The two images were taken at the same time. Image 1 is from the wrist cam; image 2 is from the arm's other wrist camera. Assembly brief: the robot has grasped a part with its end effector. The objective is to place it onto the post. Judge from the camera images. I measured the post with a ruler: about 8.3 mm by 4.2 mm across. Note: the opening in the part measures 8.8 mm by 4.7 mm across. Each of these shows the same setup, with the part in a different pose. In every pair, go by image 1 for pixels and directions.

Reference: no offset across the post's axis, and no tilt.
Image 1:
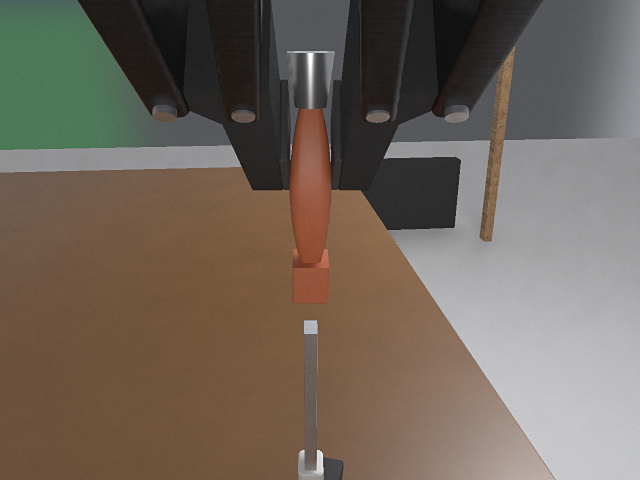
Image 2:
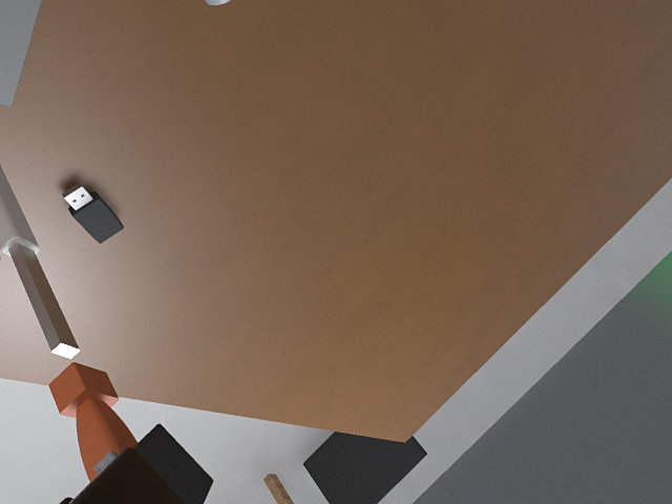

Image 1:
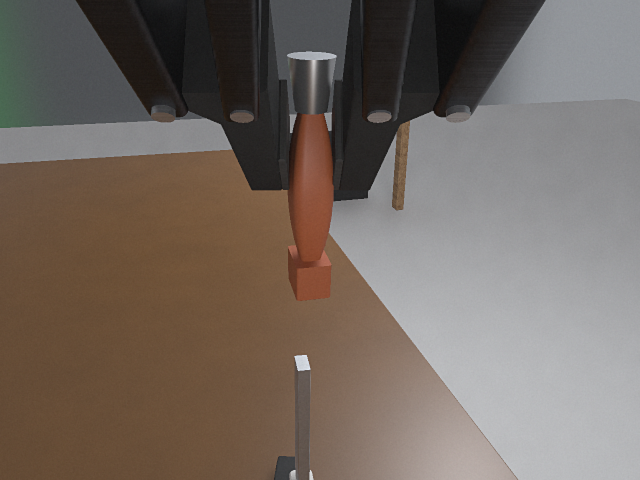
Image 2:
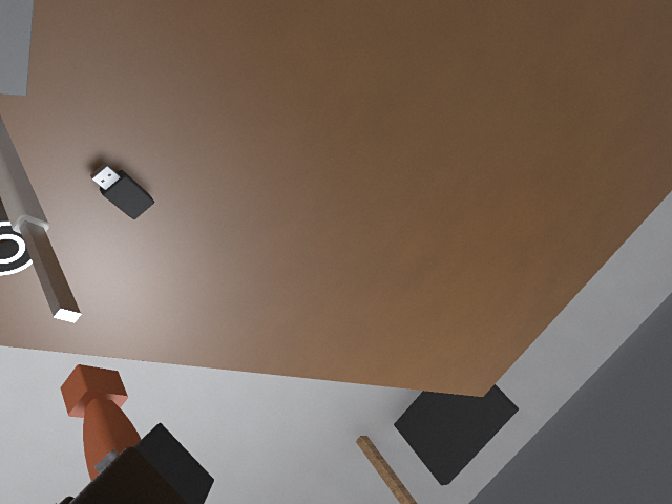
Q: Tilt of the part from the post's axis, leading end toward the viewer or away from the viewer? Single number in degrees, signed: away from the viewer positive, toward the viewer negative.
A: 3

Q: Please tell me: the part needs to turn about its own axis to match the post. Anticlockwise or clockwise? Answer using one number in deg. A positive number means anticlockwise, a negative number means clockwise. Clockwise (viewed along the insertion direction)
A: -3

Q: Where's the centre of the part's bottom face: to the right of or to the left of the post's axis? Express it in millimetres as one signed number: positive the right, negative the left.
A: 2.0
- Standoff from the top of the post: 27.7 mm

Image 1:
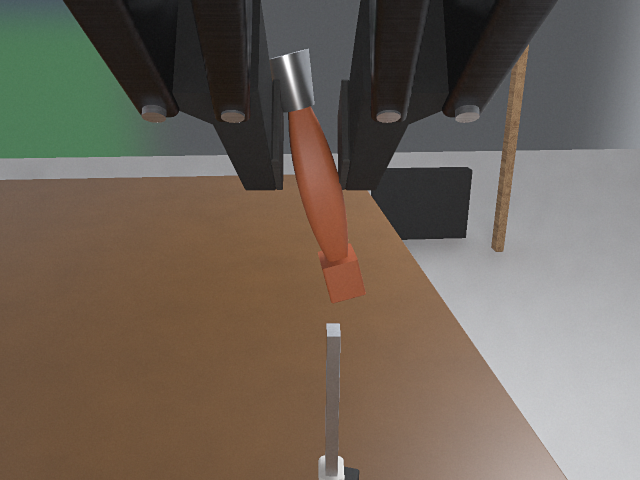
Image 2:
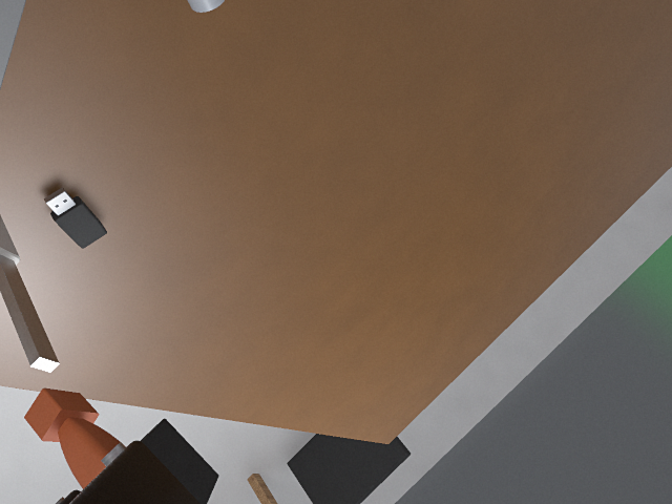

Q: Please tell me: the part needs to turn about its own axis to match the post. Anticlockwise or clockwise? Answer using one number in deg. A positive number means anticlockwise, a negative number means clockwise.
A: -6

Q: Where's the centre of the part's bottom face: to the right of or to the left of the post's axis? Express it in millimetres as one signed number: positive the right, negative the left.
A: 3.5
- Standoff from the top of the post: 13.2 mm
